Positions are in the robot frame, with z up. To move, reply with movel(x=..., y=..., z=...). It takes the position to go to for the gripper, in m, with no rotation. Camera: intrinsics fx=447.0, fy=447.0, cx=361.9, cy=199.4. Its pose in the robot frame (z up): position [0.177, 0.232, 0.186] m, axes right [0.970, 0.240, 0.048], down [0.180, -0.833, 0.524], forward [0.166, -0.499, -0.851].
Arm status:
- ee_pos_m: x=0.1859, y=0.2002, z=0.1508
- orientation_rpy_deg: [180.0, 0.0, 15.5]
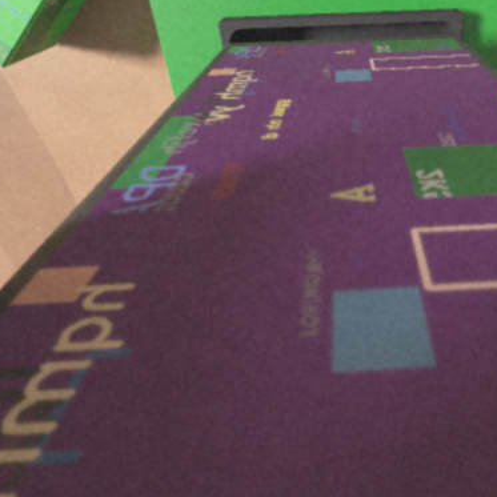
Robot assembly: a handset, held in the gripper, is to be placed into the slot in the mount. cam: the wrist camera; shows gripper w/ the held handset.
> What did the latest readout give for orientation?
[180.0, 0.0, 15.5]
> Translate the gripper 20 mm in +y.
movel(x=0.1859, y=0.2202, z=0.1508)
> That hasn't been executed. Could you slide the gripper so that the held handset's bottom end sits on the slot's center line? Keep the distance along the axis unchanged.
movel(x=0.1859, y=0.2002, z=0.1508)
